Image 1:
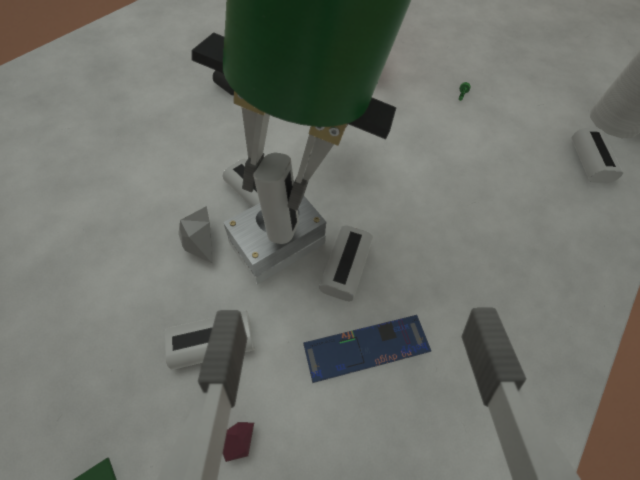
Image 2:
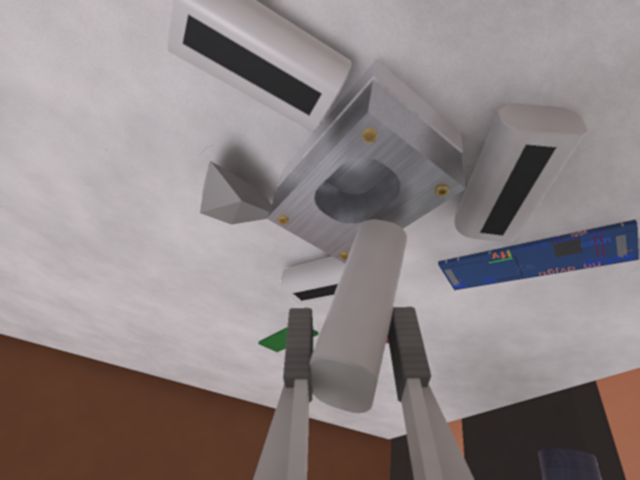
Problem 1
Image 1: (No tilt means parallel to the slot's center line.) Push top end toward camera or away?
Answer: toward
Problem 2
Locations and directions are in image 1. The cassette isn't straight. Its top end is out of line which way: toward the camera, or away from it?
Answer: away
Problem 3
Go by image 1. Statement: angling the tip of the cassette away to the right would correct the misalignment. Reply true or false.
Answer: false
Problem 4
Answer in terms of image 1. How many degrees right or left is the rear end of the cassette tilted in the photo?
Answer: 4° left.
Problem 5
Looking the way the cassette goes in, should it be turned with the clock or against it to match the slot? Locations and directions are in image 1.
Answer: With it
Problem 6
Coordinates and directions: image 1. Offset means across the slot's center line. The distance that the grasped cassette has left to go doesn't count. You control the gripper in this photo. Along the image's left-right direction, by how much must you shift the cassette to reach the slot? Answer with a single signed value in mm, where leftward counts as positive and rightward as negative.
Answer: +4 mm
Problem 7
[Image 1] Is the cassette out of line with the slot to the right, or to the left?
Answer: right
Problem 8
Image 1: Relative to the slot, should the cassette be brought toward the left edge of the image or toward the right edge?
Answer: It should be brought toward the left edge.
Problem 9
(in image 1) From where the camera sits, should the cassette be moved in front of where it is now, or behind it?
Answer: behind
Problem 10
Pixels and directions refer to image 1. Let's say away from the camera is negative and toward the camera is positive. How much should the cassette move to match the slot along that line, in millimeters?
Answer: -20 mm
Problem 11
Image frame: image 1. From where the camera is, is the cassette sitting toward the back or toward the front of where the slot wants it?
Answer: front
